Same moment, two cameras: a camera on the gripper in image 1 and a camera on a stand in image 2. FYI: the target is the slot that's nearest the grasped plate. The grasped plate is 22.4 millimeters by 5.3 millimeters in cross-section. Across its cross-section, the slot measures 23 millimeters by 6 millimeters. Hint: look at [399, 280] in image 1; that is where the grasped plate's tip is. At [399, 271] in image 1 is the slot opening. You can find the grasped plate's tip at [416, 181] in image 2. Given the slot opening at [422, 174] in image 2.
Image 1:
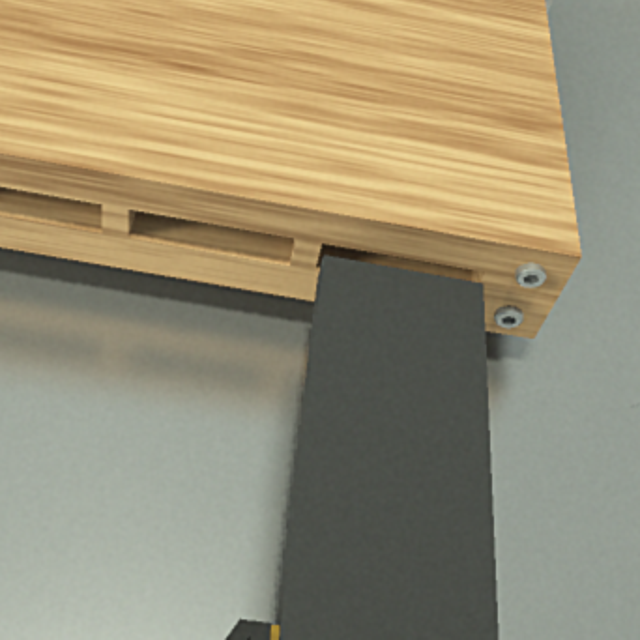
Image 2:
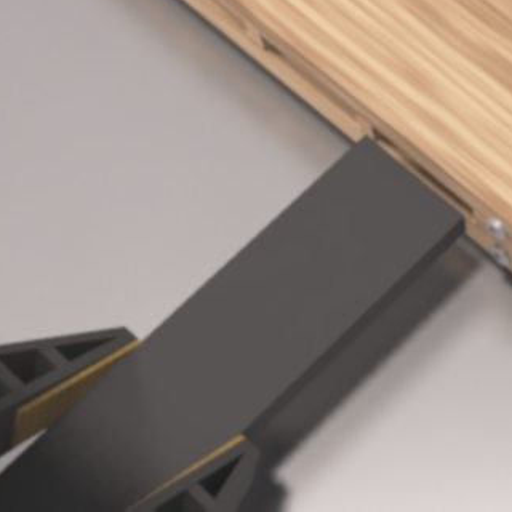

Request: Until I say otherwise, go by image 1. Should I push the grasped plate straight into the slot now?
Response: Yes. It's lined up and straight, so guide it straight in.
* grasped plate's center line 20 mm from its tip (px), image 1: [394, 405]
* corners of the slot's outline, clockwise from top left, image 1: [321, 243], [485, 272], [472, 297], [314, 270]
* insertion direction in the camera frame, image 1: [0.08, -0.71, 0.70]
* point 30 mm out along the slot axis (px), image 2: [289, 302]
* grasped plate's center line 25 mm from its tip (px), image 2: [305, 287]
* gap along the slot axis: 1.6 mm
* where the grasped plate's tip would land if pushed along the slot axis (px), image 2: [423, 174]
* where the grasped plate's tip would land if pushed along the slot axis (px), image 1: [399, 271]
